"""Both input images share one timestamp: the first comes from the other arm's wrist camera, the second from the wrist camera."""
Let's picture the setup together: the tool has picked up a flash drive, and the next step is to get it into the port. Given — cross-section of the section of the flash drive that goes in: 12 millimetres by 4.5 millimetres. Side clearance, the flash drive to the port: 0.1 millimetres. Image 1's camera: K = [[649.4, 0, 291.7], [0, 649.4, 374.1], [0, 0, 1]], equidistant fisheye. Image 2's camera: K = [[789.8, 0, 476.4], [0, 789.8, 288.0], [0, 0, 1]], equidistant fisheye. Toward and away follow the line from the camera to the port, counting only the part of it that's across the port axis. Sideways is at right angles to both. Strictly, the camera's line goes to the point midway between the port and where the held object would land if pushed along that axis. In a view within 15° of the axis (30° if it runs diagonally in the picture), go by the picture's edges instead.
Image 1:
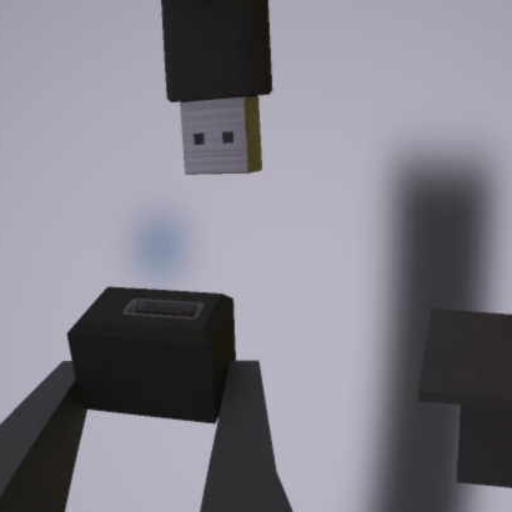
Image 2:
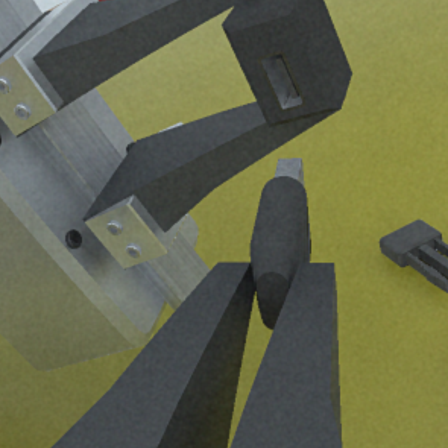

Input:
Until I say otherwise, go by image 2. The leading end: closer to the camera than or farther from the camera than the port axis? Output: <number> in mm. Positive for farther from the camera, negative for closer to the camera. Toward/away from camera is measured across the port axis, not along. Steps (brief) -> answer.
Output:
Image 2: leading end at (292, 186), port at (282, 81)
Image 1: leading end at (223, 172), port at (163, 308)
Let g be the gap along the axis, d the offset away from image 2's camera, and s the offset to the right in image 2
s ≈ 9.6 mm
In image 2 it looks 16.8 mm out along the axis: 0.53 g + 0.85 d - 0.05 s = 16.8
In image 1 it looks 20.7 mm out along the axis: 0.89 g - 0.4 d + 0.21 s = 20.7
Solving: g = 23.5 mm, d = 5.7 mm
Final answer: 5.7
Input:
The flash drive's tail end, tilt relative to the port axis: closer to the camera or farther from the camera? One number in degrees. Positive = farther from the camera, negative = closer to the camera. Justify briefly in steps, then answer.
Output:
If it were straight, the flash drive would be seen about 38° from end-on
It's seen about 29° from end-on
Its tail end leans 38 - 29 = 9° closer to the camera, so its leading end points farther from the camera
Final answer: -9
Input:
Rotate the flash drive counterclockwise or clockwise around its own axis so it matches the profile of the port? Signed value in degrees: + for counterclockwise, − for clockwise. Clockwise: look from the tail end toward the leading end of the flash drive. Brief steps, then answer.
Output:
Across its leading end, its midline runs from (280, 187) to (304, 186)
Matched to the port, that would run from (281, 190) to (303, 182)
So it's rolled about 17° clockwise
Final answer: 17
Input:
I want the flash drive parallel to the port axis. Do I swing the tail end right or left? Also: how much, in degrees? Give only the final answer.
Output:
Left, 4 degrees
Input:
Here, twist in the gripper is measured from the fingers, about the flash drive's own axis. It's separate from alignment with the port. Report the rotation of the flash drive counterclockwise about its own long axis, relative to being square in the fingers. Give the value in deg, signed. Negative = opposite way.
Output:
0
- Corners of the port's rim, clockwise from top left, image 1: (135, 300), (200, 304), (193, 317), (125, 312)
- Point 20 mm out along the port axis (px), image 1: (153, 197)
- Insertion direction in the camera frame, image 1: [-0.01, 0.84, 0.55]
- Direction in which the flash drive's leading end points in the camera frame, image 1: [0.04, 0.92, 0.39]
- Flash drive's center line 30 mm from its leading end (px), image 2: (277, 281)
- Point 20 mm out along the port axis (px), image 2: (258, 134)
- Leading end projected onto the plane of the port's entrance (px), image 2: (315, 120)
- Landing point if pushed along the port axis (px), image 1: (227, 303)
